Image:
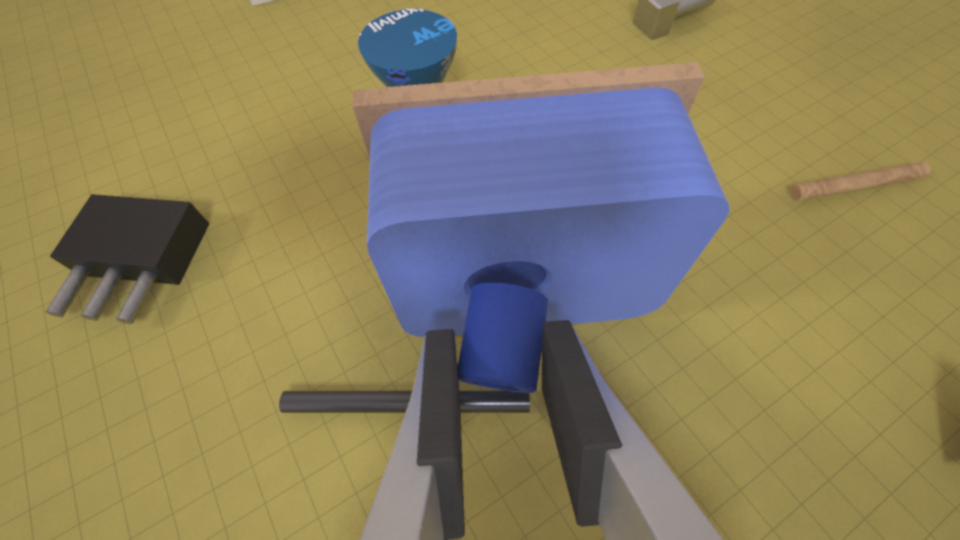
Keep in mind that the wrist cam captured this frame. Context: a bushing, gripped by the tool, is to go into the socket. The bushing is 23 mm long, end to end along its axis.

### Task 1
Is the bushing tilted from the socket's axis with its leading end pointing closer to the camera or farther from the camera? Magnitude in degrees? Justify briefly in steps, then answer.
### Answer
If it were straight, the bushing would be seen about 64° from end-on
It's seen about 74° from end-on
Its tail end leans 74 - 64 = 10° farther from the camera, so its leading end points closer to the camera
Final answer: 10° closer

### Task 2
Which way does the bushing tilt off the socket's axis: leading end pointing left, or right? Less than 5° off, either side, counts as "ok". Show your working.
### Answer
Leading end at (509,295)
20 mm back along its center line: (497,374)
If it were straight, that would be at (520,371)
The difference has a component of 23.2 px left
At about 4.19 px/mm, that's 23.2 / 4.19 = 5.5 mm
Its tail end leans asin(5.5 / 20) = 16° that way, so its leading end points right
Final answer: Right

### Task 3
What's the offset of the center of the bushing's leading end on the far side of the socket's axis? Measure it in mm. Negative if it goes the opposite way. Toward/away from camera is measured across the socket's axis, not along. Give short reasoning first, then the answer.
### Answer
Leading end at (509,295), socket at (507,284)
Gap along the axis ≈ 3.4 mm
Pushed straight in, it lands at (507,284)
Its miss has a component of 0.1 px closer to the camera
Scale that way ≈ 1.8 px/mm
Offset = 0.1 / 1.8 = 0.1 mm
Final answer: -0.1

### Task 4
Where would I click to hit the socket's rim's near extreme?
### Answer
(505,264)

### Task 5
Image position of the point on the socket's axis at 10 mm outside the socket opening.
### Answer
(512,319)

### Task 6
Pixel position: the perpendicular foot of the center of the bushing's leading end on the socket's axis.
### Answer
(509,295)

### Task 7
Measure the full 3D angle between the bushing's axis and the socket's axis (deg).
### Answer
19
